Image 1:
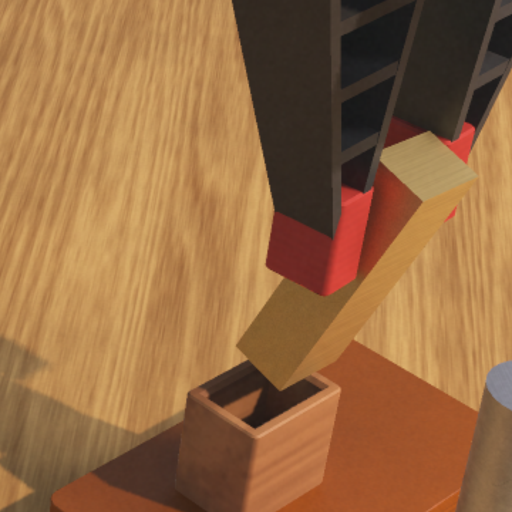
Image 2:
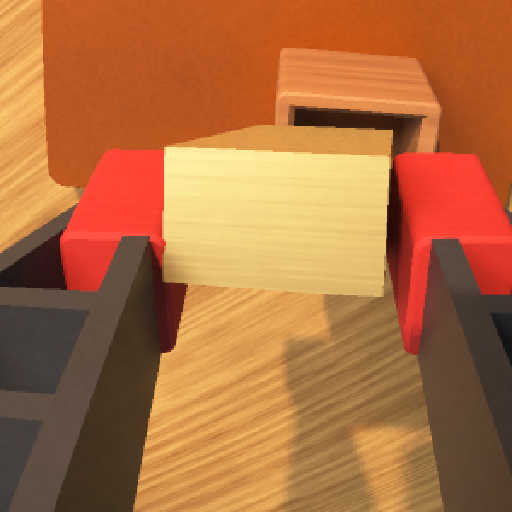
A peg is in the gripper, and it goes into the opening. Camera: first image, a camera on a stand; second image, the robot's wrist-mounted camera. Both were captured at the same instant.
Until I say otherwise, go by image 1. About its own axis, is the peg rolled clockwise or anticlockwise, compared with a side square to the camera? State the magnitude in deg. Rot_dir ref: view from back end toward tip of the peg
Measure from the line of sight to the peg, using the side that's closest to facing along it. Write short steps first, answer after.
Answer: Across its tip, its midline runs from (264, 331) to (308, 375)
Square to the camera, that would run from (260, 334) to (312, 372)
So it's rolled about 16° clockwise
Answer: 16° clockwise
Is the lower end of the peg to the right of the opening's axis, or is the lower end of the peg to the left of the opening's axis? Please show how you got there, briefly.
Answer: Tip at (286, 353), opening at (264, 389)
Gap along the axis ≈ 6.3 mm
Pushed straight in, it lands at (281, 380)
Its miss has a component of 14.9 px to the right
Scale that way ≈ 5.28 px/mm
Offset = 14.9 / 5.28 = 2.8 mm
Answer: Right
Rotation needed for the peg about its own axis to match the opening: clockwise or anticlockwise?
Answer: Clockwise
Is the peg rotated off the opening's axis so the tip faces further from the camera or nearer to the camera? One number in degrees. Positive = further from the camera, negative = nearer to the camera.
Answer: +4
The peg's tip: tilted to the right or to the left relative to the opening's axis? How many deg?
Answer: 21° left
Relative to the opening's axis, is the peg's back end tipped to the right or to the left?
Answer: Right
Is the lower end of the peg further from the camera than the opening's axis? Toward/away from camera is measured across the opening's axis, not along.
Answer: Yes
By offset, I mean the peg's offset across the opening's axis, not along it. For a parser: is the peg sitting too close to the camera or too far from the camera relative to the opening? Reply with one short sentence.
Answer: It is too far from the camera.
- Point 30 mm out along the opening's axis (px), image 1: (287, 256)
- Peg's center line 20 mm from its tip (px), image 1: (340, 281)
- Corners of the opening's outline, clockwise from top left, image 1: (205, 393), (274, 356), (323, 385), (254, 425)
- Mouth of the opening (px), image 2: (355, 152)
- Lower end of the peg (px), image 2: (324, 168)
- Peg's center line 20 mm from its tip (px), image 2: (310, 183)
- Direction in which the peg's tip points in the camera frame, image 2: [0.11, -0.08, 0.99]
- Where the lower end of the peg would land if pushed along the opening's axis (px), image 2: (323, 150)
